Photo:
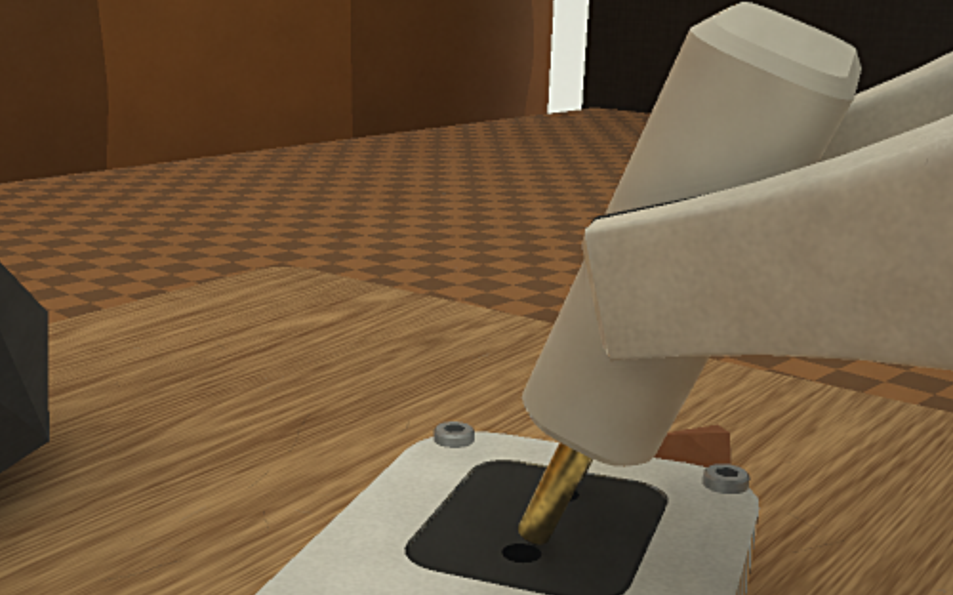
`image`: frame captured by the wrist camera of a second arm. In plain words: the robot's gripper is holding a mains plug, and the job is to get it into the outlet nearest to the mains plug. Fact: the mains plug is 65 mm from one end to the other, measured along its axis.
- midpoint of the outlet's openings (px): [542, 521]
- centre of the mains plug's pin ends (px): [551, 503]
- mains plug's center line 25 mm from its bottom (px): [629, 350]
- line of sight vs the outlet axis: 63°
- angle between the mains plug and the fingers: 54°
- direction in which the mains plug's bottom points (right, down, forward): [-0.31, 0.79, 0.53]
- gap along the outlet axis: 1.9 mm
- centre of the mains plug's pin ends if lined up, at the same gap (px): [543, 509]
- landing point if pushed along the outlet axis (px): [550, 516]
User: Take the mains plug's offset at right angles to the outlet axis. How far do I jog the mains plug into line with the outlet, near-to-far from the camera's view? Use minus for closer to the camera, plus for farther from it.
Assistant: -1.8 mm
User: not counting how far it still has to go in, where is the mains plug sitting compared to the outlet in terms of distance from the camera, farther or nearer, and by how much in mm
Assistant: farther, 1.8 mm
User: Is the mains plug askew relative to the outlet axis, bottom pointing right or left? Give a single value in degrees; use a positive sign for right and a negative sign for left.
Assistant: -20
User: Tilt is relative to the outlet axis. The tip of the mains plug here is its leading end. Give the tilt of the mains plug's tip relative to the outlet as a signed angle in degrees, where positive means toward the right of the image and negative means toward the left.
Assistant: -20°
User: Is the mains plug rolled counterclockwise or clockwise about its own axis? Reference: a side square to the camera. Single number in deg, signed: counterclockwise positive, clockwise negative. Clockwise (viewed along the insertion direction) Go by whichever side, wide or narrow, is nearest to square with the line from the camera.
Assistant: -2
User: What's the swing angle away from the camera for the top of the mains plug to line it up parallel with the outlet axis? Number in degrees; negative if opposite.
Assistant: +7
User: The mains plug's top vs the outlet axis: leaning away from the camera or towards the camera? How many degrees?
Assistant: 7° towards
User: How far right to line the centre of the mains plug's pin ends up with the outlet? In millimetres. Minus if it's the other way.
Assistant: -1.0
